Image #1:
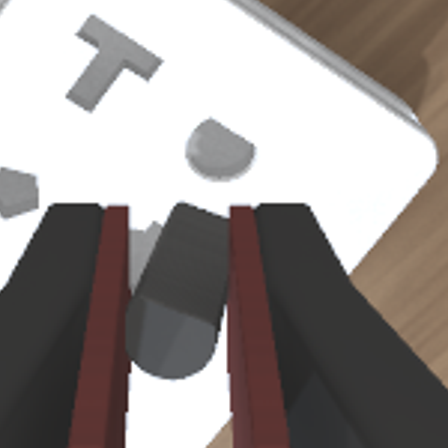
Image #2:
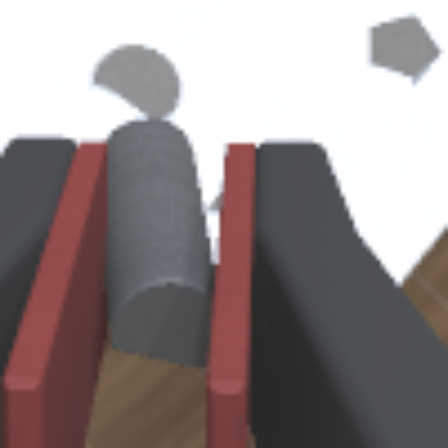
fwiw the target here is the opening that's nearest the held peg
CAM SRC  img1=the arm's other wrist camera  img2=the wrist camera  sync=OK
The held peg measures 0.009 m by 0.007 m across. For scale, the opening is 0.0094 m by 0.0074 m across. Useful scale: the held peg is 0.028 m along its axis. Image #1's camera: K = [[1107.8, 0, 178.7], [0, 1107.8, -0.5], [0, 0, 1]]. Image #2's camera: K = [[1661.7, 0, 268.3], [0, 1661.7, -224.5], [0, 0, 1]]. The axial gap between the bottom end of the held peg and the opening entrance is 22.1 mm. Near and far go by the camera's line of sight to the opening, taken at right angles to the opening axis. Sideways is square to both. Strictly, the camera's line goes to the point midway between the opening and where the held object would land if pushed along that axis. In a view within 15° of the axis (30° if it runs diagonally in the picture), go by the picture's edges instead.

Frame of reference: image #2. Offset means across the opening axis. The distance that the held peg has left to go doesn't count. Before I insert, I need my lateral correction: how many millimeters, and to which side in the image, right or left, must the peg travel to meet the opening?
4 mm, left
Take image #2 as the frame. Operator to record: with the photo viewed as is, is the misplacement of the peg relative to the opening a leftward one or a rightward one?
Rightward
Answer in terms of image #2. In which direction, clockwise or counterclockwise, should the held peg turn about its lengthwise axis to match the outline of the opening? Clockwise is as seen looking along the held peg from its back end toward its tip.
clockwise
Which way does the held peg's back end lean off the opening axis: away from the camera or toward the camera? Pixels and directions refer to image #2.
away
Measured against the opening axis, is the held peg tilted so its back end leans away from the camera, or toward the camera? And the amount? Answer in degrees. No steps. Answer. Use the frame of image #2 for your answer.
away, 3 degrees
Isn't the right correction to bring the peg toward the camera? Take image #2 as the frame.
No
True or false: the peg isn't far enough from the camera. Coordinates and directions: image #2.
True
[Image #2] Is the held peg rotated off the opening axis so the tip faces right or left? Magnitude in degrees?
left, 15 degrees
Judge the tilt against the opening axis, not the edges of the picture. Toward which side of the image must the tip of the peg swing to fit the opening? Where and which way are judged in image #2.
Right
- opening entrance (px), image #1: (222, 148)
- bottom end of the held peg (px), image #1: (203, 230)
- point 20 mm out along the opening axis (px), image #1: (242, 219)
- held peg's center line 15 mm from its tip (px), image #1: (186, 280)
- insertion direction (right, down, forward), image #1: [-0.08, -0.29, 0.95]
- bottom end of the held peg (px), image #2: (146, 160)
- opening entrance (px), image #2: (134, 91)
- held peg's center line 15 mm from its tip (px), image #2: (156, 245)
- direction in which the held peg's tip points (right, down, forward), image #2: [-0.13, -0.26, 0.96]
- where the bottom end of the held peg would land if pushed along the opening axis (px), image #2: (178, 91)
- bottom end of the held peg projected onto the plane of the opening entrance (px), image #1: (187, 150)
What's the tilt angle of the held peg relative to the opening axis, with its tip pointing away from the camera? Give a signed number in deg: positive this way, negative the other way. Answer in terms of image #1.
12
